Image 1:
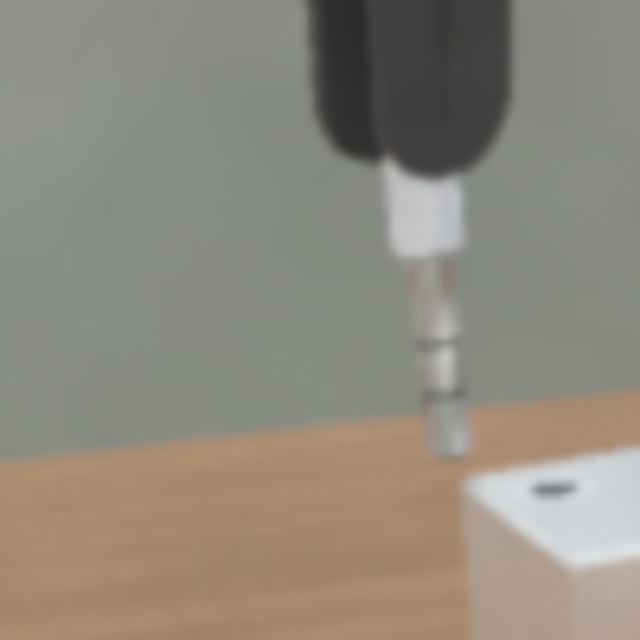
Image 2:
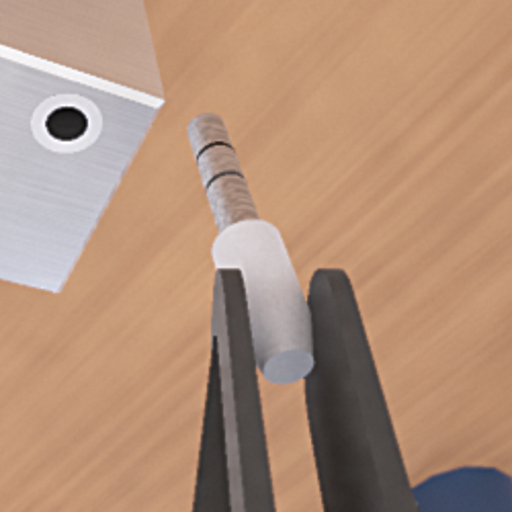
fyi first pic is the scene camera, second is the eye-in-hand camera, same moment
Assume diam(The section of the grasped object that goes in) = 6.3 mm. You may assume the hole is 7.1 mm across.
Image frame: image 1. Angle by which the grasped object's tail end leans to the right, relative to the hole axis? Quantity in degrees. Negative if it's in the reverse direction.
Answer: -1
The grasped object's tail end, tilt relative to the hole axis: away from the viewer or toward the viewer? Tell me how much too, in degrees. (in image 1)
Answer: away, 2°
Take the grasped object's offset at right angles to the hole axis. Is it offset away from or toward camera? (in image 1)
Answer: Away
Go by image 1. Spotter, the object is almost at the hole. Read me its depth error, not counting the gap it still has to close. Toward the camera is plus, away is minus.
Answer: -18 mm
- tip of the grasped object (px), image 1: [449, 457]
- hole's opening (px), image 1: [553, 489]
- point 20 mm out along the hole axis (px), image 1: [544, 347]
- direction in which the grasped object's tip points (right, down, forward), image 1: [0.13, 0.91, 0.40]
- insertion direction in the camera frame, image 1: [0.11, 0.89, 0.44]
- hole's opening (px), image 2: [66, 123]
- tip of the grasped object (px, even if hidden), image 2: [204, 125]
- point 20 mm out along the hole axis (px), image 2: [73, 201]
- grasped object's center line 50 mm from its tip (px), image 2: [283, 352]
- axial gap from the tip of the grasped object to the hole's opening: 1 mm
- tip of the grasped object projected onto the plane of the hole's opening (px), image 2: [203, 121]
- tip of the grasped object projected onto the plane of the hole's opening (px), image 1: [450, 464]
